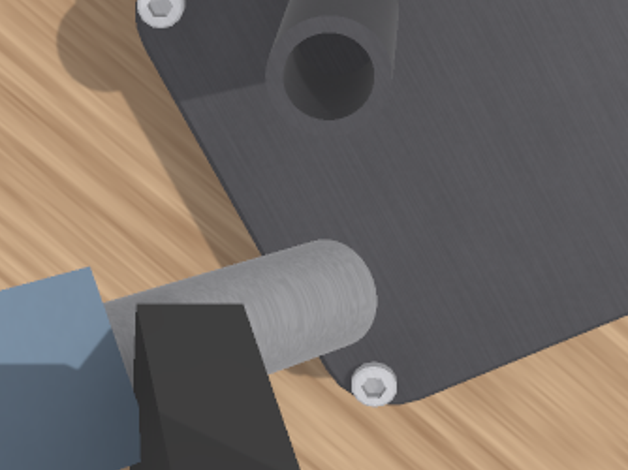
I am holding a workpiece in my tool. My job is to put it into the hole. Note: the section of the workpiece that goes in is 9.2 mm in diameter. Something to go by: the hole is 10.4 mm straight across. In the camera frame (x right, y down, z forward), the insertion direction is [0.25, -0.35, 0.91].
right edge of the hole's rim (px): (373, 84)
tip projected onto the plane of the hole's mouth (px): (360, 99)
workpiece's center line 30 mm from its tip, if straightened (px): (304, 458)
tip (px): (330, 293)
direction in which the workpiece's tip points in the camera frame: [0.73, -0.17, 0.66]
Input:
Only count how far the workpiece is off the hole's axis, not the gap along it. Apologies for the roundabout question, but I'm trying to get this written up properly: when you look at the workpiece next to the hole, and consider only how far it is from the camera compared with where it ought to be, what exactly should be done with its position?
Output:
Move it closer to the camera
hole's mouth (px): (328, 76)
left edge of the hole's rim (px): (283, 69)
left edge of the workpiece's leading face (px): (286, 274)
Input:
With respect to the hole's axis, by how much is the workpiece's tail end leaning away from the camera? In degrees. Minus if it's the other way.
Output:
-1
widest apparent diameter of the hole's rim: 92 px
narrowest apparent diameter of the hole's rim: 87 px
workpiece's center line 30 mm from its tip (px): (84, 374)
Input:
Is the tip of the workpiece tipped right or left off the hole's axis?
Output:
right
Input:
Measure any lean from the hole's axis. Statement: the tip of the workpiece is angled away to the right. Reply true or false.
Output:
true
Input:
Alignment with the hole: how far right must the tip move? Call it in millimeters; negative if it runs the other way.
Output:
-4
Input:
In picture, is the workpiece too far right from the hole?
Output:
Yes
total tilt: 33 degrees
